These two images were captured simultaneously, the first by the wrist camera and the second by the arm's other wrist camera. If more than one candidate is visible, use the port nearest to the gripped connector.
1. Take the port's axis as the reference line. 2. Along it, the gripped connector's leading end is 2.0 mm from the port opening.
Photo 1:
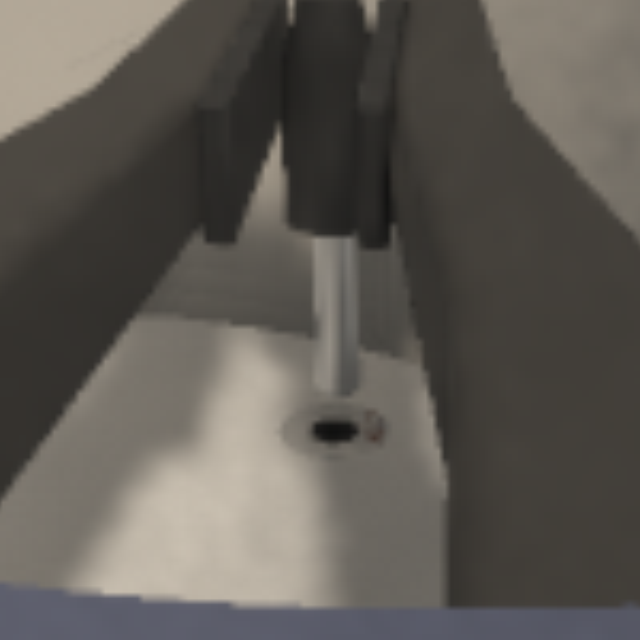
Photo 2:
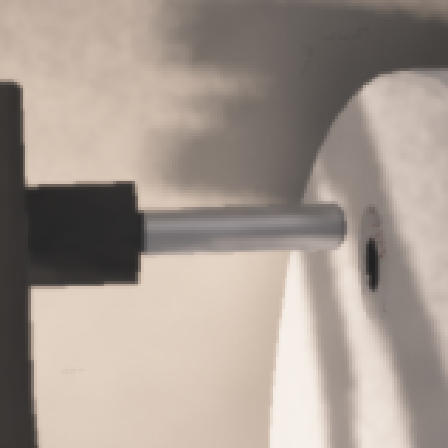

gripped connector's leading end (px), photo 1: [339, 391]
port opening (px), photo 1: [334, 430]
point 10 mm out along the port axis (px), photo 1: [330, 337]
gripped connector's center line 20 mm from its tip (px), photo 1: [333, 197]
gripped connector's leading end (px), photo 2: [342, 225]
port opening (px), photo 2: [372, 264]
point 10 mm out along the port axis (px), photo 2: [258, 269]
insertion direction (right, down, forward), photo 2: [1.00, -0.04, -0.05]
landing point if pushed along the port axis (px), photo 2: [364, 225]
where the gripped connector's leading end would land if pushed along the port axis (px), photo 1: [340, 409]

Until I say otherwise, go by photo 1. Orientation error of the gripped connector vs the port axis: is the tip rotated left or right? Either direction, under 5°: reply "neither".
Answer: neither

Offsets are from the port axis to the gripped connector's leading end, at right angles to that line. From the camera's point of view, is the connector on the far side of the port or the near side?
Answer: The far side

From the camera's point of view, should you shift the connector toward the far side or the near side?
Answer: The near side

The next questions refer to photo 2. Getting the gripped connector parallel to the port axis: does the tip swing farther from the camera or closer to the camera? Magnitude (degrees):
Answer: 0°
